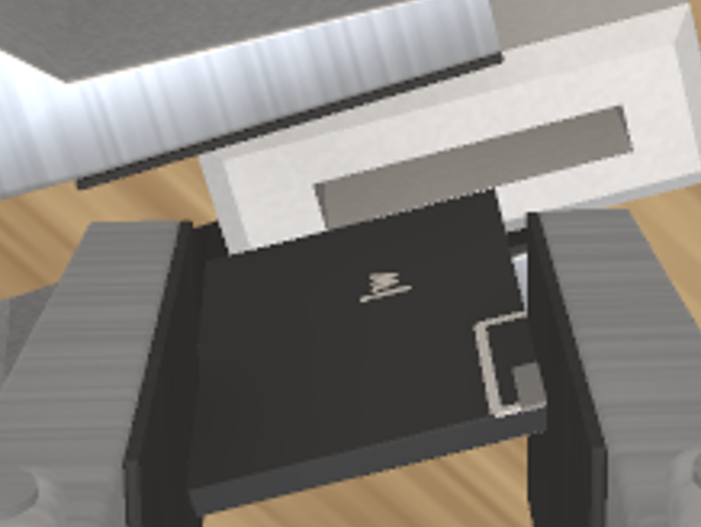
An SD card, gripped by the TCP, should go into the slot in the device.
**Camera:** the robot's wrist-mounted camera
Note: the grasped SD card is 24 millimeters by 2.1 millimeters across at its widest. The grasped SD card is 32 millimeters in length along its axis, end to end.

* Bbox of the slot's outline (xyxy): [312, 104, 633, 230]
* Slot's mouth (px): [473, 167]

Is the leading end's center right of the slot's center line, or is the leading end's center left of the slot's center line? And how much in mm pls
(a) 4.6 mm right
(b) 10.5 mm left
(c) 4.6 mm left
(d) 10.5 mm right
b

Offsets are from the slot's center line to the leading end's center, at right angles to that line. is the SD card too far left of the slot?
yes

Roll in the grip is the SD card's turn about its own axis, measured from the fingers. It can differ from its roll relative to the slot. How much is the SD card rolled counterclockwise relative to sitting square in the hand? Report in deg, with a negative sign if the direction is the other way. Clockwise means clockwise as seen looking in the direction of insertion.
+13.3
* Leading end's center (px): [353, 234]
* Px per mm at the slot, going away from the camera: 11.0

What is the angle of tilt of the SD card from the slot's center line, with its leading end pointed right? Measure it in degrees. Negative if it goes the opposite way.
0.0

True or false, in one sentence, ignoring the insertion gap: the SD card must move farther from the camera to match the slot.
False, it must not move farther from the camera.
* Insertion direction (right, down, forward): [-0.05, -0.33, 0.94]
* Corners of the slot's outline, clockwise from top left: [312, 184], [622, 104], [633, 151], [326, 230]
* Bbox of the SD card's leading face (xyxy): [205, 186, 500, 282]
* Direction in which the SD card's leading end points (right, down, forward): [-0.05, -0.33, 0.94]
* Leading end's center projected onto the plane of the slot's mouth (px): [351, 207]
